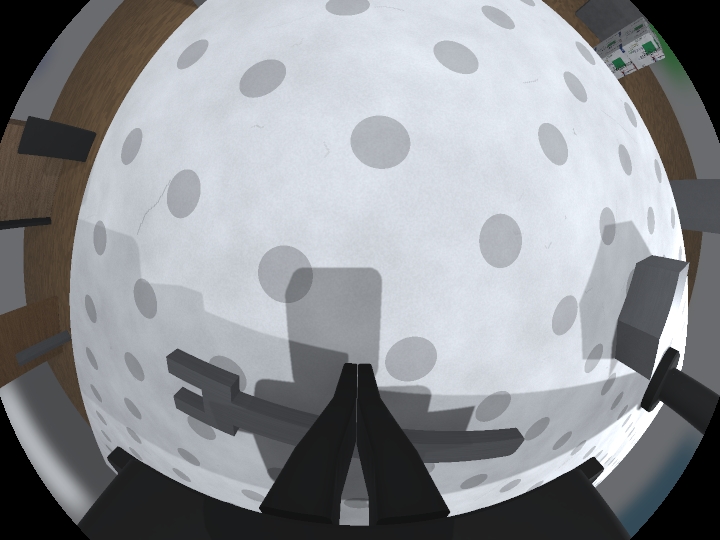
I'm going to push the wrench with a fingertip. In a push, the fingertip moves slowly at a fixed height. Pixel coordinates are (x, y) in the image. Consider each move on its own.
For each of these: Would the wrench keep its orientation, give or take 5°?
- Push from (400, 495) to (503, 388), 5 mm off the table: No.
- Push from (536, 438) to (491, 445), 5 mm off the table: Yes.
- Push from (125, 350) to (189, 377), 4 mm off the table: Yes.
